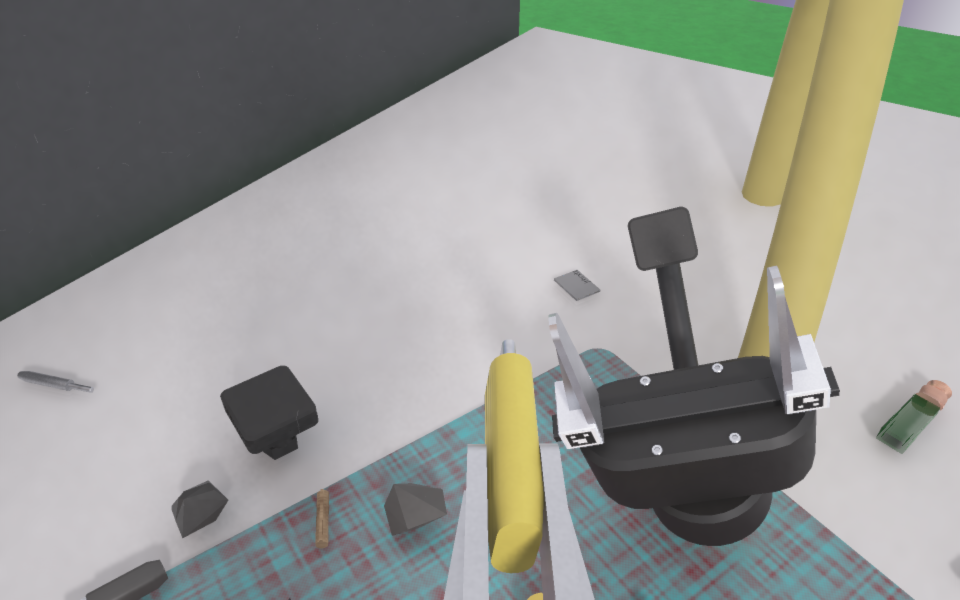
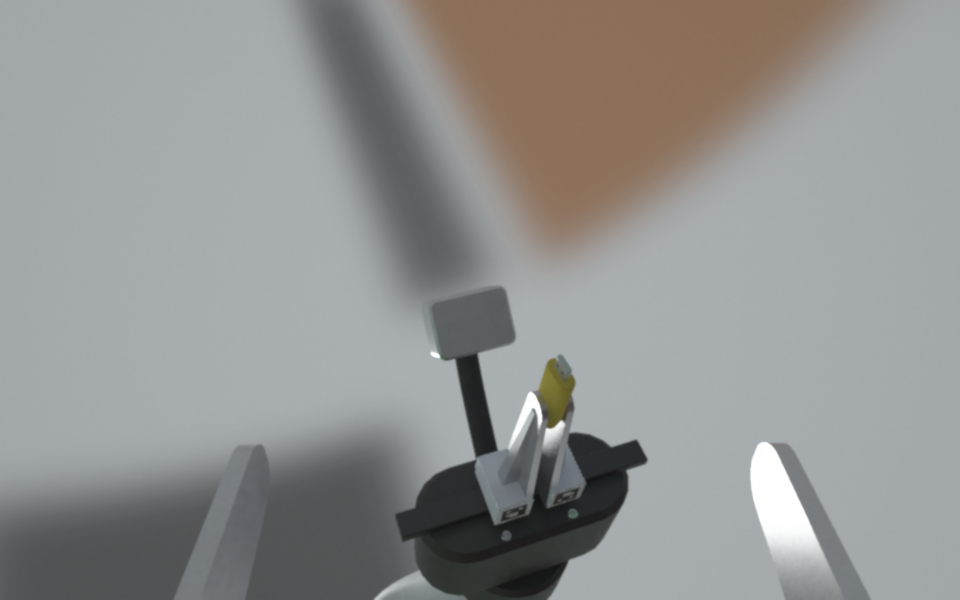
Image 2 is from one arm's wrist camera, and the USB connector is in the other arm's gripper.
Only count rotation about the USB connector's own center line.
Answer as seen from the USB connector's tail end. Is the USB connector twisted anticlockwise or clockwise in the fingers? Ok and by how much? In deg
clockwise, 7.3 deg

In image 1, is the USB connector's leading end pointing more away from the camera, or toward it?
away

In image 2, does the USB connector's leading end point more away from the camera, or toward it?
toward
